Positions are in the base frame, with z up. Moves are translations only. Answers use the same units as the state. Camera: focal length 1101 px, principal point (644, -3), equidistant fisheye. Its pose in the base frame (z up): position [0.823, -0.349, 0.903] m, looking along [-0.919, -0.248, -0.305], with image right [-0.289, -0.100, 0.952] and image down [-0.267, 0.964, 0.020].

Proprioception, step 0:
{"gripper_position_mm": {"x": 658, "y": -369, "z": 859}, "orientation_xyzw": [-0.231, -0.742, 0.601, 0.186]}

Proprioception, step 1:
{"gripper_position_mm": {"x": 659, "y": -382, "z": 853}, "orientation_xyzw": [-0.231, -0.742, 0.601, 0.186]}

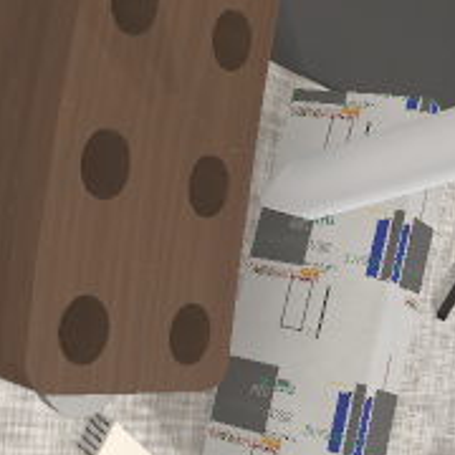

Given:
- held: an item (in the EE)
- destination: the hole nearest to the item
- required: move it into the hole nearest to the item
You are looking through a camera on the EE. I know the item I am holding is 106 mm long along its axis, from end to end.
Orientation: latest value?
[-0.231, -0.742, 0.601, 0.186]
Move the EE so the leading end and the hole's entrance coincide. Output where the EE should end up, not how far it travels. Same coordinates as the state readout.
{"x": 662, "y": -383, "z": 841}
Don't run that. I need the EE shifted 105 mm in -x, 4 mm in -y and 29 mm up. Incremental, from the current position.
{"x": -105, "y": -4, "z": 29}
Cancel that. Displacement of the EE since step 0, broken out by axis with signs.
{"x": 1, "y": -13, "z": -6}
